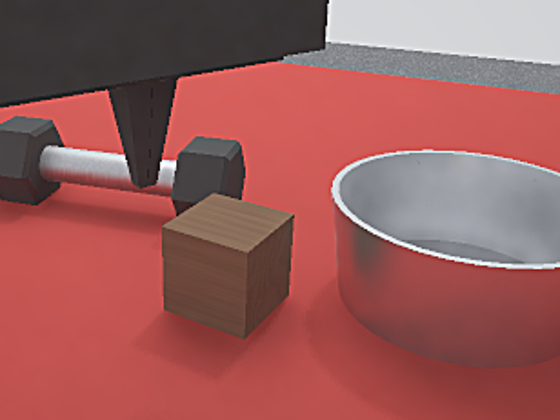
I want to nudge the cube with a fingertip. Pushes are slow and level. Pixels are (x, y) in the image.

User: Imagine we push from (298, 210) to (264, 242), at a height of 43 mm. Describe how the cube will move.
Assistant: It slides, and turns clockwise by about 40° (seen from above).
